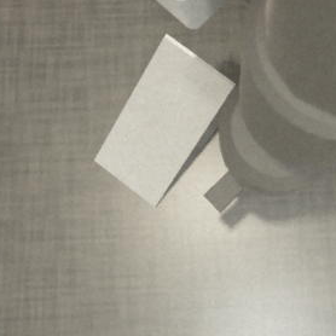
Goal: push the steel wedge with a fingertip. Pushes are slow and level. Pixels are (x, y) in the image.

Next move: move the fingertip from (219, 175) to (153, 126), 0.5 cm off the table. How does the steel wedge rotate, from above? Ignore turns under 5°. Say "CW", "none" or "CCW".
CW
